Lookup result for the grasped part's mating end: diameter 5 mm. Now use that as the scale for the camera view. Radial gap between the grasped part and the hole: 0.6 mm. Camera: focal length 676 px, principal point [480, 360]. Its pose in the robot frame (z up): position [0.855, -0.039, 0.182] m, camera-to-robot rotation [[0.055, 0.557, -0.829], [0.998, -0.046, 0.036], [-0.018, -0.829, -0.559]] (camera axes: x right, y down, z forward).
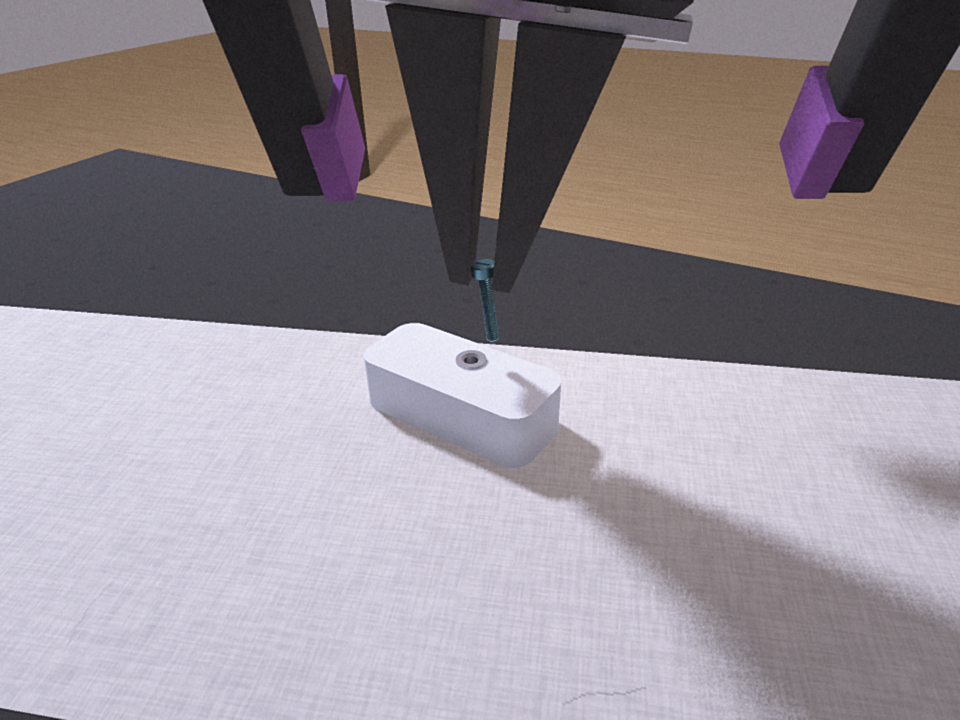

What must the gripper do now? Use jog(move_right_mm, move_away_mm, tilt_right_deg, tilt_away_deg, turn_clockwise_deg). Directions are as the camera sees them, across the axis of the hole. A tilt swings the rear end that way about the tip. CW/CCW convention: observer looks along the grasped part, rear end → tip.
jog(-9.0, 2.1, 6, -2, 0)
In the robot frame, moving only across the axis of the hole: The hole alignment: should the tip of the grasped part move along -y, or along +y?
-y
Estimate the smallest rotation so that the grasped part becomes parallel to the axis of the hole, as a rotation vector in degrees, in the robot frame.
[-6, 2, 0]
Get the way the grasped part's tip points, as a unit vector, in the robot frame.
[0.03, 0.11, -0.99]
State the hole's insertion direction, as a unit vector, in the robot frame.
[0.00, 0.00, -1.00]
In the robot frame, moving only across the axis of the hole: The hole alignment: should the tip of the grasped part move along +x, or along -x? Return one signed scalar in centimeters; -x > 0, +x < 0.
0.25
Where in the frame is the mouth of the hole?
[471, 358]
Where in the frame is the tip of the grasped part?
[492, 338]
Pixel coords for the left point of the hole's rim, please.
[463, 358]
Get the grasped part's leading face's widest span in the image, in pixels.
12 px
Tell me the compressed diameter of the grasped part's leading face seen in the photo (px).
6 px
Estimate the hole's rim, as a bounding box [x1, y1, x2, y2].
[463, 354, 478, 362]
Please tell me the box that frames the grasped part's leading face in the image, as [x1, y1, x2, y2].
[486, 335, 498, 341]
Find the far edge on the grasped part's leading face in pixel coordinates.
[492, 335]
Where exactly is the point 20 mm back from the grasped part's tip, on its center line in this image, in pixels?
[486, 294]
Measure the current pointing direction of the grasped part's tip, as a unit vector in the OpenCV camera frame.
[0.12, 0.84, 0.53]
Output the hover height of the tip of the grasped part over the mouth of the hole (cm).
1.08 cm
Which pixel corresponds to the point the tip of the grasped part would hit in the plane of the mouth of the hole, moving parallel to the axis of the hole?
[493, 360]
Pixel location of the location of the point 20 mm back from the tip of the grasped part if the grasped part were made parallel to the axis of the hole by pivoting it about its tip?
[492, 294]
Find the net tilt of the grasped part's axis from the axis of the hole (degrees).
6.3 degrees
